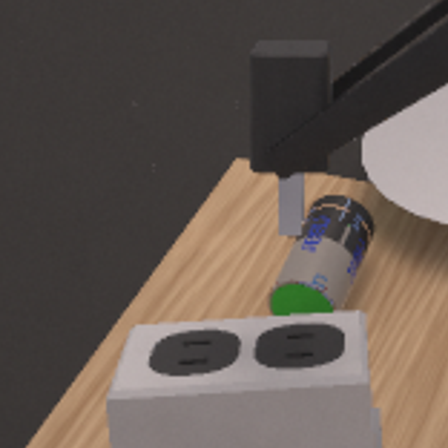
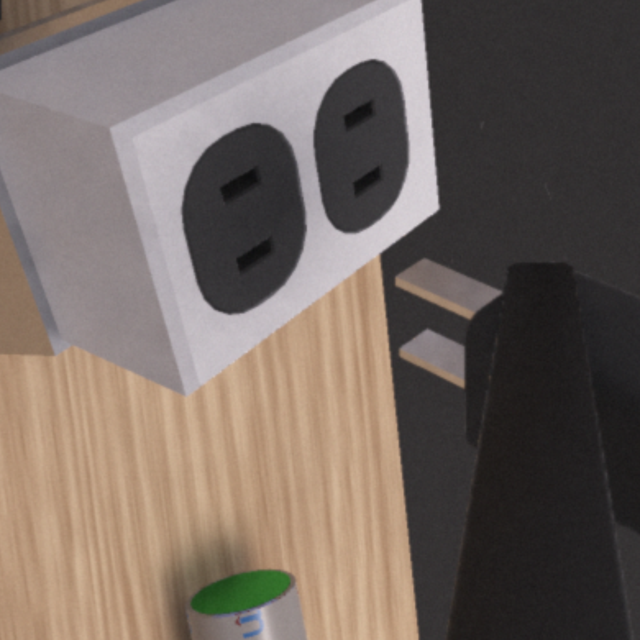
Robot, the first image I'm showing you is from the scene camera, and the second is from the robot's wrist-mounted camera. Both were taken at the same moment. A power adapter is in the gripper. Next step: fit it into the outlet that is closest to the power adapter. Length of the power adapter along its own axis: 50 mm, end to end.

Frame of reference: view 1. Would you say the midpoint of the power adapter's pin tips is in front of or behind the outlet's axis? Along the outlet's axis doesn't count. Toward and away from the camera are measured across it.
Behind

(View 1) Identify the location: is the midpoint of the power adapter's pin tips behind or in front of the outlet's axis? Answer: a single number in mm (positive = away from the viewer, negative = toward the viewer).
5.4

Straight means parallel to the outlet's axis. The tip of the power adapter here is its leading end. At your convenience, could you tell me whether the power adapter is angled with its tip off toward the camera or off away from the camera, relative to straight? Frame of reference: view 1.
Toward

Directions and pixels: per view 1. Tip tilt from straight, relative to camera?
2° toward the camera.

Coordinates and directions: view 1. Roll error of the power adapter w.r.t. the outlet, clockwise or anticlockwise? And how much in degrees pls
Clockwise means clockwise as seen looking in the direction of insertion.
2 degrees clockwise

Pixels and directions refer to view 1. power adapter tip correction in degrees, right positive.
4

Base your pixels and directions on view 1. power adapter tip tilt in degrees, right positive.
-4
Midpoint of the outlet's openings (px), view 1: (299, 345)
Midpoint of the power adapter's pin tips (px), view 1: (291, 228)
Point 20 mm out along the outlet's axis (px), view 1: (294, 274)
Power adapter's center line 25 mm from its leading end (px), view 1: (291, 138)
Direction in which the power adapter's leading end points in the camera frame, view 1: [0.00, 0.99, 0.12]
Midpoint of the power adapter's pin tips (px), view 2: (410, 307)
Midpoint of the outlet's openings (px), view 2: (248, 221)
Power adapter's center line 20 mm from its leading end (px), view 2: (519, 357)
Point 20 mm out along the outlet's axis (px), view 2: (347, 255)
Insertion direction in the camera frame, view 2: [-0.86, -0.30, 0.42]
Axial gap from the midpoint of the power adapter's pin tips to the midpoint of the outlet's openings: 31.0 mm
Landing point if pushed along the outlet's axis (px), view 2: (254, 250)
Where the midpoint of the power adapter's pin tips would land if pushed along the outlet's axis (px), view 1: (300, 337)

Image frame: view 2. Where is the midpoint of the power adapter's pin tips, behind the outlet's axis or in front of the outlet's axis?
Behind

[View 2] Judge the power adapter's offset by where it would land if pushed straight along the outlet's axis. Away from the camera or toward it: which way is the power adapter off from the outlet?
away
